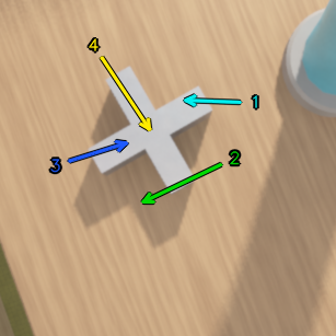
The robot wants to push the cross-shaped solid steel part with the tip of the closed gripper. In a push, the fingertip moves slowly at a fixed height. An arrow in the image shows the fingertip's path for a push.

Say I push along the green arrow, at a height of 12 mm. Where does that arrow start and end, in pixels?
From [220, 164] to [143, 201]

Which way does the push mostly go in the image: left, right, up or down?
left

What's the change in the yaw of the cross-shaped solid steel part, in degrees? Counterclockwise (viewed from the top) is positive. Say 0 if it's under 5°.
-38
